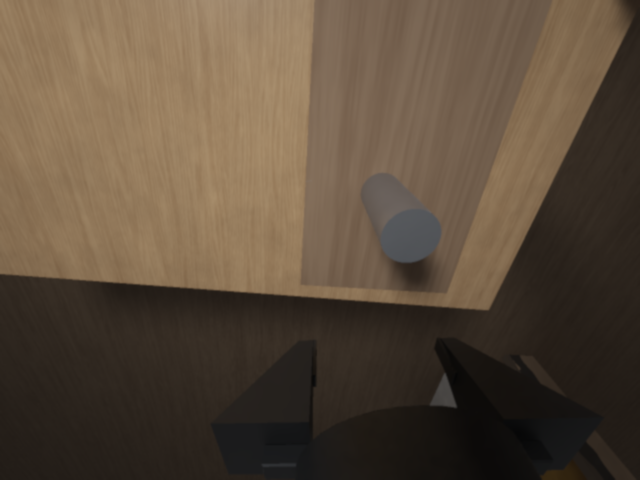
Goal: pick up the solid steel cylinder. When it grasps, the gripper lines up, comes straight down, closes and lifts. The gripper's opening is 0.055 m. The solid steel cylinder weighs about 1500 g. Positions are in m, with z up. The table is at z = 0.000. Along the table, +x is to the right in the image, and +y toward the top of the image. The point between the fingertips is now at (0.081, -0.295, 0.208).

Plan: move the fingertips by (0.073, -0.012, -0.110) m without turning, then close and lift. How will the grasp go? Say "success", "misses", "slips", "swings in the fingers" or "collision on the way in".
collision on the way in

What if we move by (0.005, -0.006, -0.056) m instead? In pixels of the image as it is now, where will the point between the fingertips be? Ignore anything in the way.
(366, 282)
